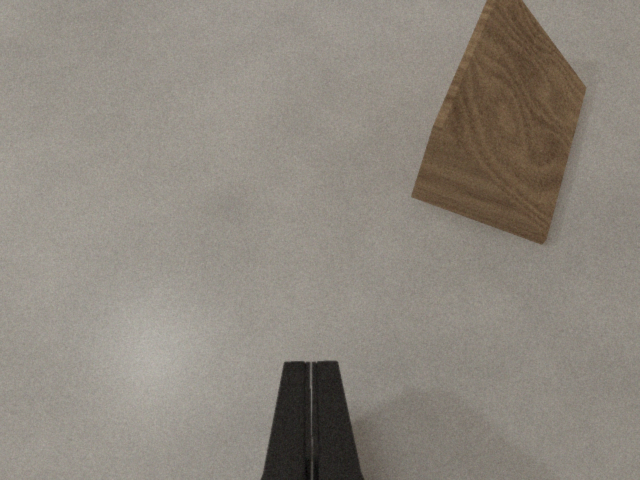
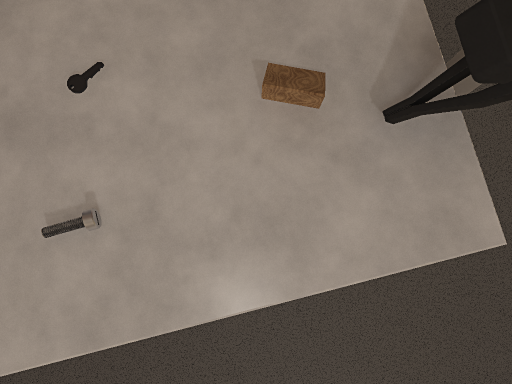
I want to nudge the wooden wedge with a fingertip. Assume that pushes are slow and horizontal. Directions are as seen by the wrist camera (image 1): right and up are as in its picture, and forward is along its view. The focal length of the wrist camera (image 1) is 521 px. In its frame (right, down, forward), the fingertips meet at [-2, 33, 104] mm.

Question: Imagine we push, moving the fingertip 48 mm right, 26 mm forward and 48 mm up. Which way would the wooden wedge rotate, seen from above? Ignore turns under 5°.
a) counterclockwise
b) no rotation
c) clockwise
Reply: a
